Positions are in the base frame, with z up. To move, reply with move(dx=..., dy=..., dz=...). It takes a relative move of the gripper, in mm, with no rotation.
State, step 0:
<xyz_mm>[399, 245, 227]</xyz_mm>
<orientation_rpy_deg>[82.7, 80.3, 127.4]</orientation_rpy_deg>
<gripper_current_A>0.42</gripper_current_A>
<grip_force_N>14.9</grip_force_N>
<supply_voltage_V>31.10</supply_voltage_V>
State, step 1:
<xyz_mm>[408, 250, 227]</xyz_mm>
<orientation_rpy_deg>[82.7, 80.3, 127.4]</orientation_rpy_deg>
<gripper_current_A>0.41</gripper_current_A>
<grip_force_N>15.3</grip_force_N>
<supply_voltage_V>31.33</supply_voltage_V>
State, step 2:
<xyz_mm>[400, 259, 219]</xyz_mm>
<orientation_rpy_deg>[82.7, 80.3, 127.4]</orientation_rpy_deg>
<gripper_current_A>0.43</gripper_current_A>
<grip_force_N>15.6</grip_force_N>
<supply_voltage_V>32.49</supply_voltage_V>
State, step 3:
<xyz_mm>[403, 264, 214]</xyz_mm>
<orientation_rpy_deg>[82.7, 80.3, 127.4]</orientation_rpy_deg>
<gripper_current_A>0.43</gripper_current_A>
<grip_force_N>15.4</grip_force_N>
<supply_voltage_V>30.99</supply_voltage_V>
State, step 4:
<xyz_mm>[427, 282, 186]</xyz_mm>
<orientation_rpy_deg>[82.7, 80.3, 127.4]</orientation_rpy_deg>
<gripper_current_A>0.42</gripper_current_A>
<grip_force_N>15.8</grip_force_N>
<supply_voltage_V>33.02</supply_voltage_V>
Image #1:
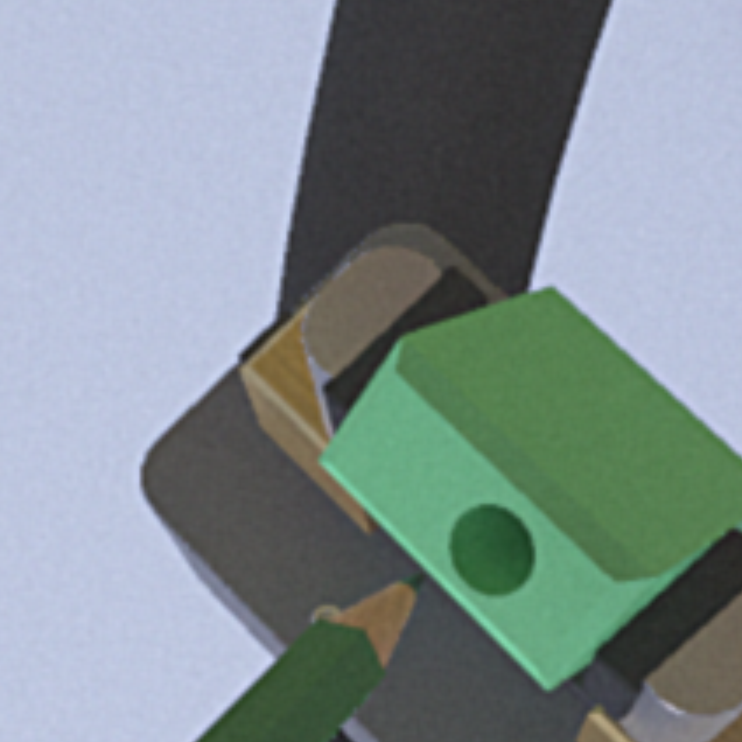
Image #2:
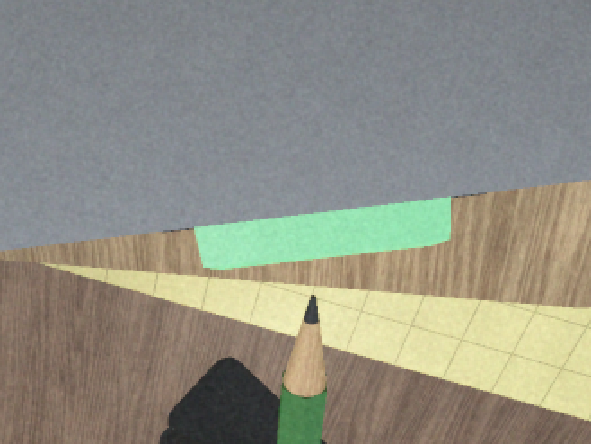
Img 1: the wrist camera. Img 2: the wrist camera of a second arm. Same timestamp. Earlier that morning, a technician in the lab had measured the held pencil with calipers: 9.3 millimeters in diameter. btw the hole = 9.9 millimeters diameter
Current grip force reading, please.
15.8 N
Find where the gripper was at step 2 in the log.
[400, 259, 219]
